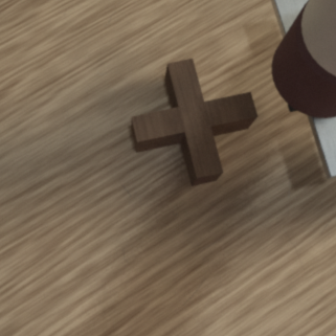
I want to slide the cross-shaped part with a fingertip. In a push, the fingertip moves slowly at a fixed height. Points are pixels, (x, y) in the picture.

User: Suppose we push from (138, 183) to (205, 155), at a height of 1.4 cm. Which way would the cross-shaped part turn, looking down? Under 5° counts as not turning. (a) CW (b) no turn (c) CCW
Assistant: c
